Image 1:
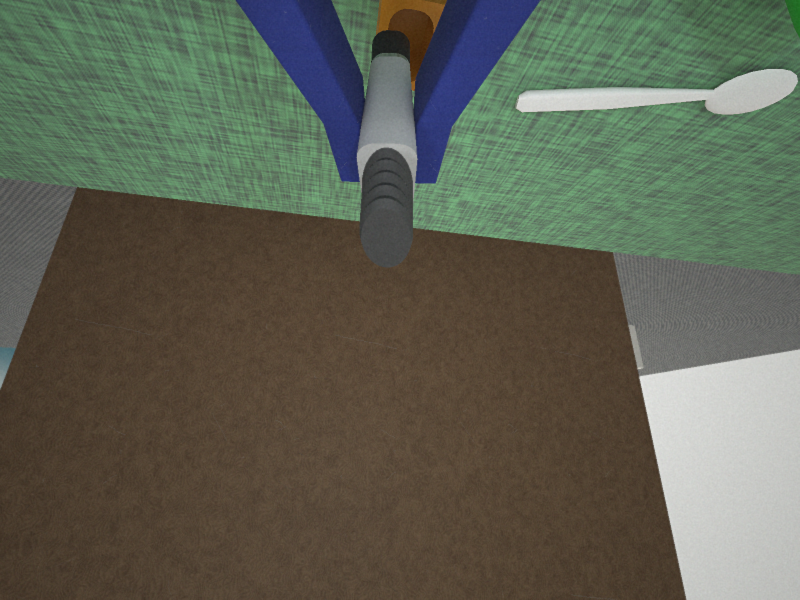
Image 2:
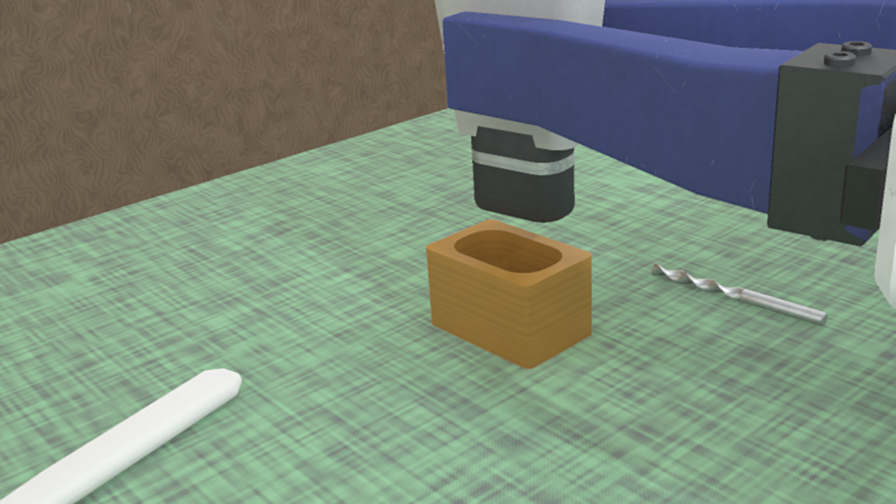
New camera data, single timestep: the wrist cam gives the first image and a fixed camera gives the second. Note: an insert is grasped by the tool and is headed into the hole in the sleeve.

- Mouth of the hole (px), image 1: x=407, y=49
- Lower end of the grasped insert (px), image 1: x=391, y=63
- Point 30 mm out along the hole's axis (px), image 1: x=407, y=102
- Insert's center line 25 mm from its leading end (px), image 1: x=390, y=109
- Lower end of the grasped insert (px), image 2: x=523, y=207
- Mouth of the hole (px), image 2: x=507, y=250
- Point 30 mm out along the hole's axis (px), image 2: x=502, y=141
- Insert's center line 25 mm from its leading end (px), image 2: x=520, y=115
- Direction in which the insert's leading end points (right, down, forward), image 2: [0.06, 0.91, 0.41]
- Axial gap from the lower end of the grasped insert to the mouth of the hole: 10.2 mm
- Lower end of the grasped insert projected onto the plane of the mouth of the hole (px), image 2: x=525, y=242
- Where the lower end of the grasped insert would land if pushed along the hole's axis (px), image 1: x=391, y=45
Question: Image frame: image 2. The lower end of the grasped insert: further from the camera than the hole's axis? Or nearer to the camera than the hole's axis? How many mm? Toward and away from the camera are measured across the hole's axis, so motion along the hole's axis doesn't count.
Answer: 4.7 mm further
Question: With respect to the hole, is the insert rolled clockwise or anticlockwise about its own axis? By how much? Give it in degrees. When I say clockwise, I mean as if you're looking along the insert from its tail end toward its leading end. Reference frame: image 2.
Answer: 9 deg anticlockwise
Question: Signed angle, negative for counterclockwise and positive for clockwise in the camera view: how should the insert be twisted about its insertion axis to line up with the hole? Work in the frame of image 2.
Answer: 9°
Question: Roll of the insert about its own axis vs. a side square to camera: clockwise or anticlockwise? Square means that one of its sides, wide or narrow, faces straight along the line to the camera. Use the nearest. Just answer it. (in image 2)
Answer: Clockwise
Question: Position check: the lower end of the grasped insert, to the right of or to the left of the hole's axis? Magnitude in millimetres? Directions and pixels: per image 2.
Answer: 4.8 mm right
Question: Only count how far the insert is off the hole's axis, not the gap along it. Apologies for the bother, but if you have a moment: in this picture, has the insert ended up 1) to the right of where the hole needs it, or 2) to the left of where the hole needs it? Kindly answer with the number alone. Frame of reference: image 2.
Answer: 1
